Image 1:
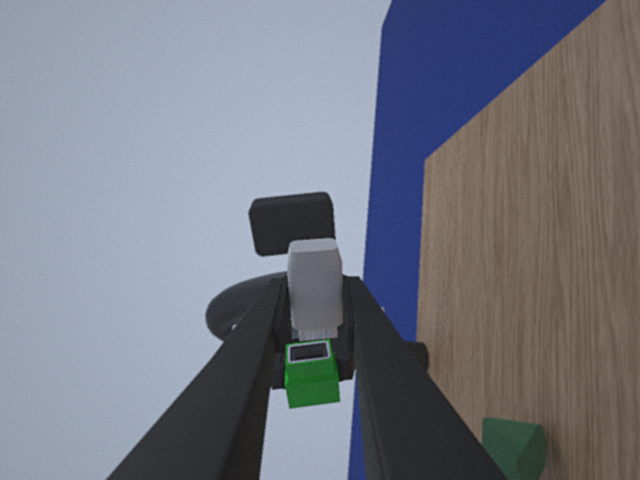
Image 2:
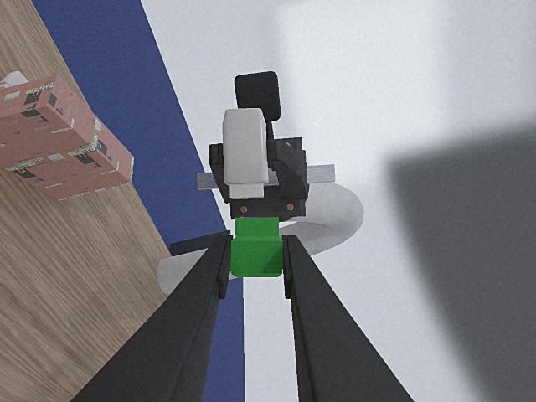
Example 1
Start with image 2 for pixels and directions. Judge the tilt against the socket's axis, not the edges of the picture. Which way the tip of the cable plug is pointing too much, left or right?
It points too much to the right.
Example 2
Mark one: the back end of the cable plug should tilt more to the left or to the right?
right
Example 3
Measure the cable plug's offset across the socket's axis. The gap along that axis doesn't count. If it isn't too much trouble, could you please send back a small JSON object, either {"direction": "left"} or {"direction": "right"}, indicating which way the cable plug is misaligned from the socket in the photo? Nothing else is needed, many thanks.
{"direction": "left"}
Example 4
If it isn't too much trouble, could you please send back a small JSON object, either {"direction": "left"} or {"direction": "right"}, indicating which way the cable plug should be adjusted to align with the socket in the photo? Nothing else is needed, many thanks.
{"direction": "right"}
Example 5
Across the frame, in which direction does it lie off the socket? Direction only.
left
